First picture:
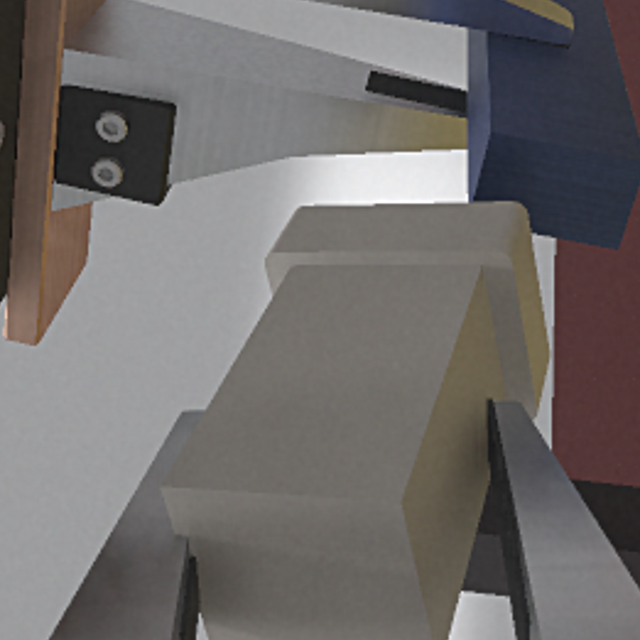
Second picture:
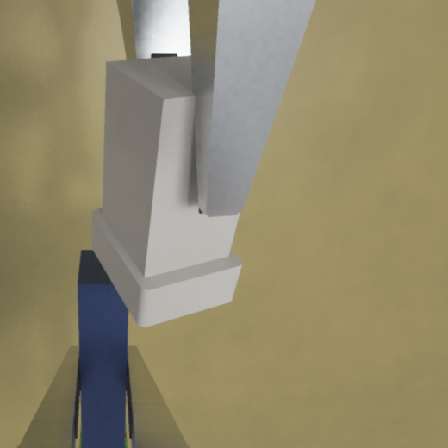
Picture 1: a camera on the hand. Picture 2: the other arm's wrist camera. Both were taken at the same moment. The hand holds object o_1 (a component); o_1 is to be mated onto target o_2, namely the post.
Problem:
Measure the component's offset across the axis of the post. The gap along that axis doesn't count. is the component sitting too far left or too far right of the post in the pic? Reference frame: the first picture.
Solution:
too far left

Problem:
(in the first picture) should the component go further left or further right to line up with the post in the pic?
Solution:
further right

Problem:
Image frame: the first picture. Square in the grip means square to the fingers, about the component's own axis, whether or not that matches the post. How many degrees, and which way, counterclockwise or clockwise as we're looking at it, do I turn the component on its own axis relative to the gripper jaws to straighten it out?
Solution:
11 degrees clockwise

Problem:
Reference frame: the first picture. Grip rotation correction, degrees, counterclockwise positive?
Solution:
-11°

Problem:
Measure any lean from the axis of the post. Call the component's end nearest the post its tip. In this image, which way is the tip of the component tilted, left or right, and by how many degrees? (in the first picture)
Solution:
Right, 12 degrees

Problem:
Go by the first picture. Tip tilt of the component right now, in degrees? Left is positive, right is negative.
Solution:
-12°

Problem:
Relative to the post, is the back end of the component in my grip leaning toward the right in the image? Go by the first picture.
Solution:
No

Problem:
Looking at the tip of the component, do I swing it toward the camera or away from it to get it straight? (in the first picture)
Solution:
Toward

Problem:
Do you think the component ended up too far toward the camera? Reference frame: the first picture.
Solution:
No

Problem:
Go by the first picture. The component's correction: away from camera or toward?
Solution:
Toward the camera.

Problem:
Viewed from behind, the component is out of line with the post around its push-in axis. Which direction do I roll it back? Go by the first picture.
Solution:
Clockwise

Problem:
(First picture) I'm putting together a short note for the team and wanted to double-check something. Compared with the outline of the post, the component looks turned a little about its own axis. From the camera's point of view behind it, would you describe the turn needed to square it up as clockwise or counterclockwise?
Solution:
Clockwise
